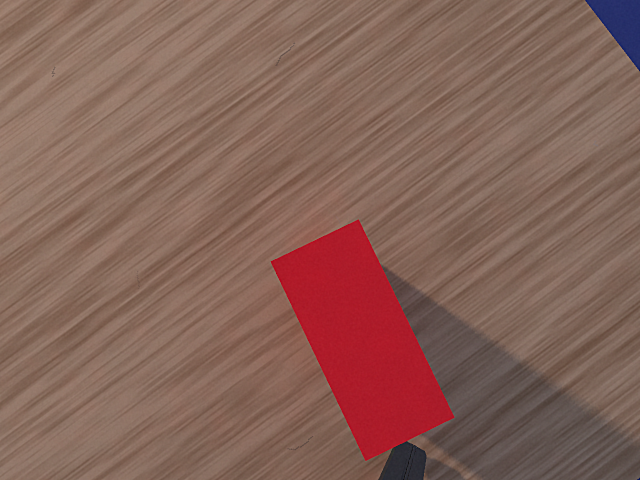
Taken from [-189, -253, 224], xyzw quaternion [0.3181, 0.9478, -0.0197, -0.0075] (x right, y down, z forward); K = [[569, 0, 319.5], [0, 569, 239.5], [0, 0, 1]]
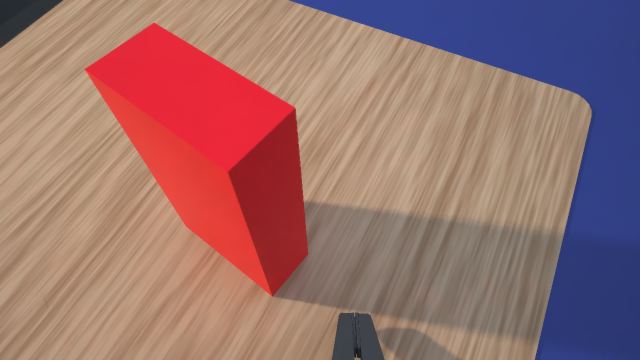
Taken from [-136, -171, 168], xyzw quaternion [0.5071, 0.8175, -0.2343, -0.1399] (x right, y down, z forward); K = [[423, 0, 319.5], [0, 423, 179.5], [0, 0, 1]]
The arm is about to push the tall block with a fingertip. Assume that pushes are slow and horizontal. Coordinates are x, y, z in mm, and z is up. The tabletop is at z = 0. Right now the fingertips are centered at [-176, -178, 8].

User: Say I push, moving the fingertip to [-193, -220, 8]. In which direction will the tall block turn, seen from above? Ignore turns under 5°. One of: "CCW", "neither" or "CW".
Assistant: CCW
